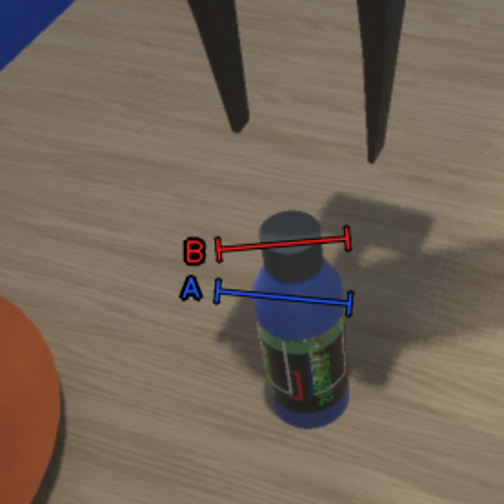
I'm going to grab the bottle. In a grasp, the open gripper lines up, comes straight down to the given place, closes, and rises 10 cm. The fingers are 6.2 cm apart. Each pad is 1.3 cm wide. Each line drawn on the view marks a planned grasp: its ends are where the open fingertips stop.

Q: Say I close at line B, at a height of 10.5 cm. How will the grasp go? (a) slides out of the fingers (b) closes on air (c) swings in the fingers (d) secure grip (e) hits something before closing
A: a
